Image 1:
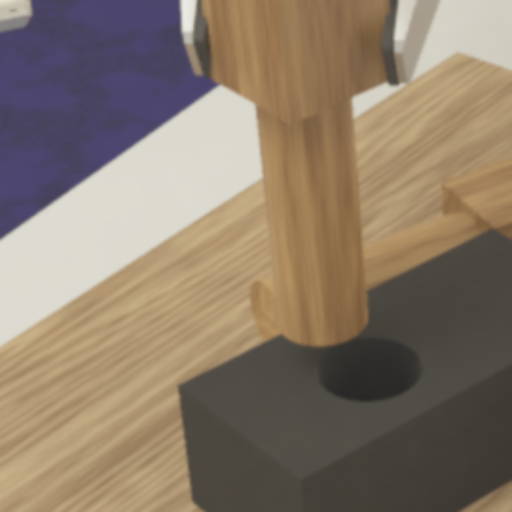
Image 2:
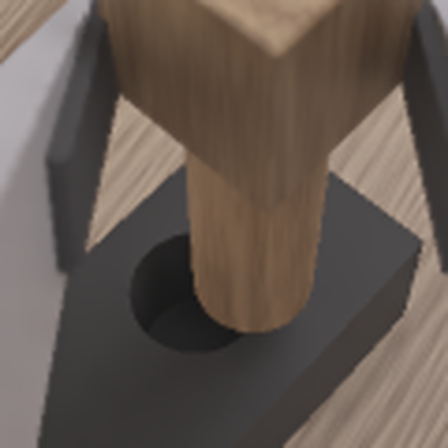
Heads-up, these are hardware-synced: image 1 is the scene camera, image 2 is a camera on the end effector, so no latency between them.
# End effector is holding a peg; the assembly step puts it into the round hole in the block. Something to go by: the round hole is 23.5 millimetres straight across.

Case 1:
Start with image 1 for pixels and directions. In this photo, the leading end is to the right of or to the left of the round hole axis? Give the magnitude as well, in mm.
left, 9.4 mm
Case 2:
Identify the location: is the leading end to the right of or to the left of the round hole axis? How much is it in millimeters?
left, 9.4 mm
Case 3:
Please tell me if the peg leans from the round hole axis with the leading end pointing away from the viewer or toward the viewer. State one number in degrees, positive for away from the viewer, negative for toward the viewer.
-1
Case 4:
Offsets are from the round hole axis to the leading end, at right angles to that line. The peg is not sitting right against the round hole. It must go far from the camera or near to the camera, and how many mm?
Near to the camera, by 4.2 mm.
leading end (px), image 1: (322, 319)
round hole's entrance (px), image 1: (369, 369)
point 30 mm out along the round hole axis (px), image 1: (363, 254)
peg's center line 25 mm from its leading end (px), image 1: (314, 221)
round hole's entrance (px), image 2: (196, 291)
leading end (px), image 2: (253, 277)
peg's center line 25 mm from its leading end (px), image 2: (255, 208)
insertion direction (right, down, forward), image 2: [0.00, 0.57, 0.82]
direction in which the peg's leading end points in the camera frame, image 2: [-0.02, 0.56, 0.83]
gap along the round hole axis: 10.9 mm
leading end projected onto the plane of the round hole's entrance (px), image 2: (253, 303)
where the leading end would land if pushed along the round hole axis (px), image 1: (325, 360)
